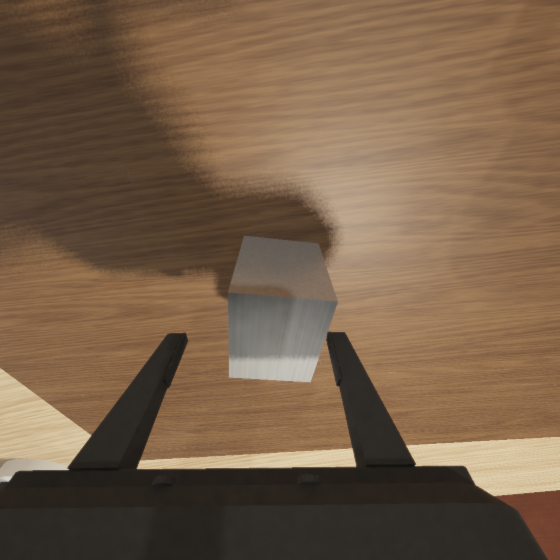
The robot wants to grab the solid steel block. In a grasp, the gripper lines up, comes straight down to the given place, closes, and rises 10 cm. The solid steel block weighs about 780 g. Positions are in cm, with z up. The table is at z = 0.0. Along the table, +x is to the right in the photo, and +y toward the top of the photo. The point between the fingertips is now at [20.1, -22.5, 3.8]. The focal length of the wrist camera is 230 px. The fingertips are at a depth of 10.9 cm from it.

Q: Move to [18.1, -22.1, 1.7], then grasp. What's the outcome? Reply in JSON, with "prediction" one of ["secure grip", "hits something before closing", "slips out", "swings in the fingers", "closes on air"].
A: {"prediction": "hits something before closing"}

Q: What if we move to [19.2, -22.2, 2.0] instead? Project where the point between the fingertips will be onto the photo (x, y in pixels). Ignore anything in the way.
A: [243, 306]

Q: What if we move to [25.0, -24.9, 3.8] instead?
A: [352, 365]

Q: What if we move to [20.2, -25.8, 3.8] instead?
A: [263, 375]
